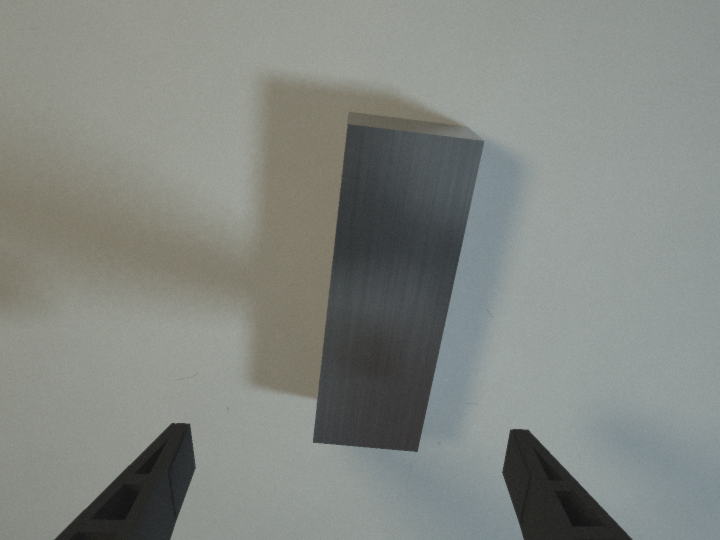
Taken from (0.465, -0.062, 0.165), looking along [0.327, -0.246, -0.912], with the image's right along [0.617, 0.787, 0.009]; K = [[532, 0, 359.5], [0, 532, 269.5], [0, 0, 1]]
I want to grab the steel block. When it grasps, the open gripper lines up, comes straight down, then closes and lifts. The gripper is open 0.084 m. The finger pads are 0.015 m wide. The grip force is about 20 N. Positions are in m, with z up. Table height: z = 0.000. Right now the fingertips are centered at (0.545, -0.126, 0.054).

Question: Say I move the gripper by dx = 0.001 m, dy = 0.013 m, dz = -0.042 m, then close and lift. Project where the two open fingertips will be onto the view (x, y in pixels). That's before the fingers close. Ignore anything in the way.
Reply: (258, 338) and (508, 343)

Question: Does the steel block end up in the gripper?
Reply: Yes
